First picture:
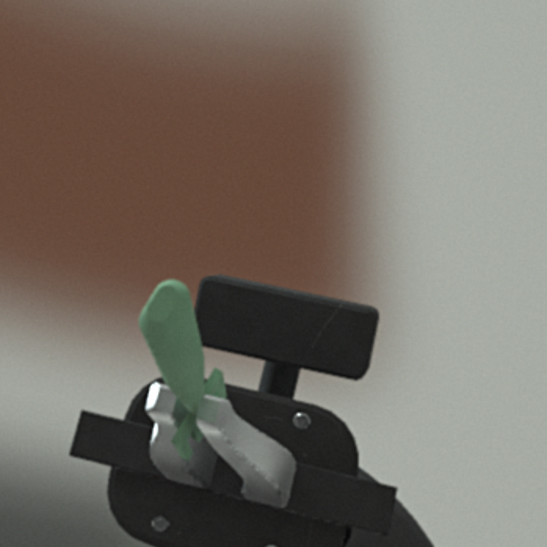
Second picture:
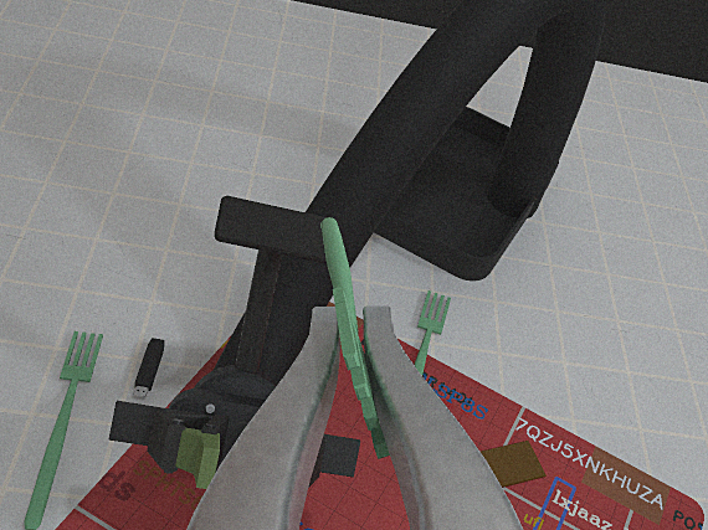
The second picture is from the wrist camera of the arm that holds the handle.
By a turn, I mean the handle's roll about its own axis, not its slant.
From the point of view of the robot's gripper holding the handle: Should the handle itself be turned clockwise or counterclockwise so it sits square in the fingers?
Clockwise
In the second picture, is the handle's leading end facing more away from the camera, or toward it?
Away
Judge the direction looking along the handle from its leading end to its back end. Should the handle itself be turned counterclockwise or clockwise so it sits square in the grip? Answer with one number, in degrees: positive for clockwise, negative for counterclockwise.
-16.7
